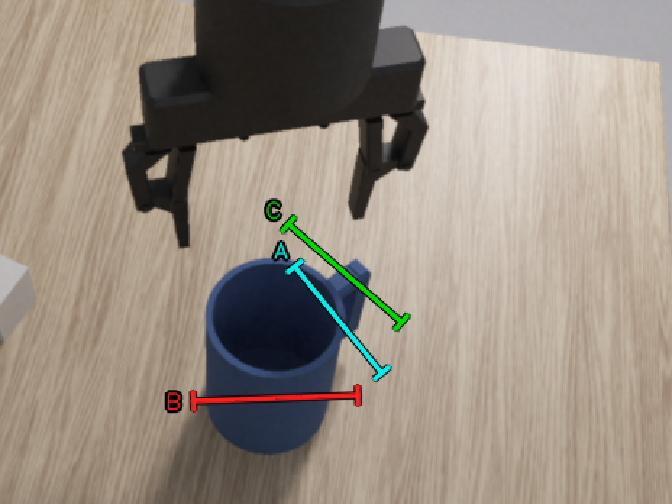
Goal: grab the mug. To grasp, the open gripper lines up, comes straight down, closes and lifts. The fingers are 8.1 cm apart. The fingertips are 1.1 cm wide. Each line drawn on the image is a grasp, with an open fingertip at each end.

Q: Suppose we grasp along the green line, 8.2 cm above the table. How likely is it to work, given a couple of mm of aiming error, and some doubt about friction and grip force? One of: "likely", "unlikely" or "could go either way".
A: unlikely
